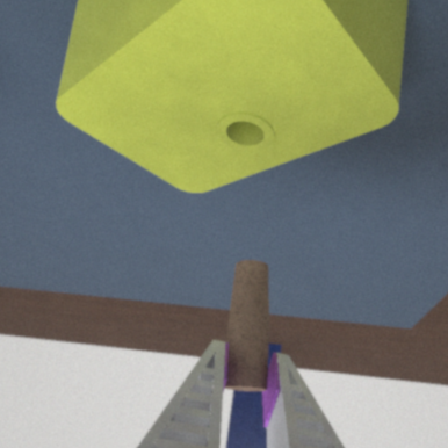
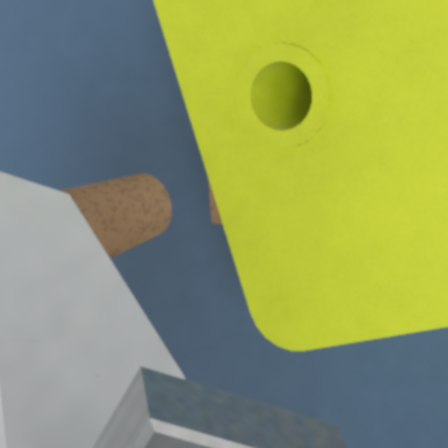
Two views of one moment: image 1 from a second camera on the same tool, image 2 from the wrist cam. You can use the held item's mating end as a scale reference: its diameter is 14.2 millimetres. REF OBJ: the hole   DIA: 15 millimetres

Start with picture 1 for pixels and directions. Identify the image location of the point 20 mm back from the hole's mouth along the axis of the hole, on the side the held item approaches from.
(238,180)
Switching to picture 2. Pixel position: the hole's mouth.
(280,96)
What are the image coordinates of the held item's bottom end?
(146,204)
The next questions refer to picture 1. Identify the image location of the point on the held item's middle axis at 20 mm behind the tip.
(248,321)
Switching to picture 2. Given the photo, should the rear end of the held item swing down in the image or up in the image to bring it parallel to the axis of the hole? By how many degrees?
3° up
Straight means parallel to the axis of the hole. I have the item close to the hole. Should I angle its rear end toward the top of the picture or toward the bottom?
Top
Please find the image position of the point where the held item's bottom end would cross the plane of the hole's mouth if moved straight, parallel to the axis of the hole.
(308,159)
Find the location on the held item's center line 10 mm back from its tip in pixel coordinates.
(108,217)
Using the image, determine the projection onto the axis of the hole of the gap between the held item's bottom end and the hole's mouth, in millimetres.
57.6
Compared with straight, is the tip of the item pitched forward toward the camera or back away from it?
The tip is pitched forward toward the camera.
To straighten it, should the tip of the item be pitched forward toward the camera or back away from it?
The tip should be pitched back away from the camera.
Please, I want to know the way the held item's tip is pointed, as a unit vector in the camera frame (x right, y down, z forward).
[0.73, -0.24, 0.64]
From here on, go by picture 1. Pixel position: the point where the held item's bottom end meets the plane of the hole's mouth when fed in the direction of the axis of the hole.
(271,117)
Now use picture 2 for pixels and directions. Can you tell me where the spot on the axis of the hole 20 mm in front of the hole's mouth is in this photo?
(229,105)
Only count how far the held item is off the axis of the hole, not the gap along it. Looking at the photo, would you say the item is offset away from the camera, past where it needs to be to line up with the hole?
No
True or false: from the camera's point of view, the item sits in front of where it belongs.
True
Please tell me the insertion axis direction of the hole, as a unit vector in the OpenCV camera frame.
[0.71, -0.19, 0.68]
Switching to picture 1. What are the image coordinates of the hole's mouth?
(245,133)
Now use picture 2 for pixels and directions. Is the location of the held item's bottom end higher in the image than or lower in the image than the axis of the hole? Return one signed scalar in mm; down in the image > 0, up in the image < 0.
14.7
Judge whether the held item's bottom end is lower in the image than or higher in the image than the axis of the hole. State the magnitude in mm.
14.7 mm lower
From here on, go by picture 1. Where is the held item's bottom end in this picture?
(252,265)
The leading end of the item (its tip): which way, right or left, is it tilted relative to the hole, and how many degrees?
Left, 4°
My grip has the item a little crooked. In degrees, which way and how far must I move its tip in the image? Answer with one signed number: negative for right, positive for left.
-4°
